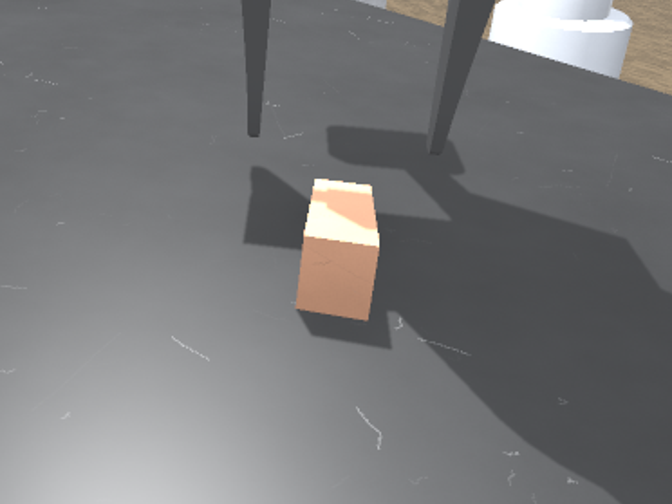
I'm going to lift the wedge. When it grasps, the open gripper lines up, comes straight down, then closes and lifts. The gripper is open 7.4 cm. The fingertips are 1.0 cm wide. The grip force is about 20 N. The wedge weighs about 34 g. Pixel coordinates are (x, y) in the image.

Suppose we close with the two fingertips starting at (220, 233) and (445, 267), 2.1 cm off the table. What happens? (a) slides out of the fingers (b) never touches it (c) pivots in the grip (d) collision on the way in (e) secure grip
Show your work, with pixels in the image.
Way in: clear.
The fingers overlap it by 0.7 cm from their tips.
Width at the pads: 2.4 cm
Once gripped, the pads press on it head-on.
Weight: about 34 g
Center of mass: (339, 237), 3.1 cm horizontally from the middle of where it's gripped
The pads can hold that.
Answer: e
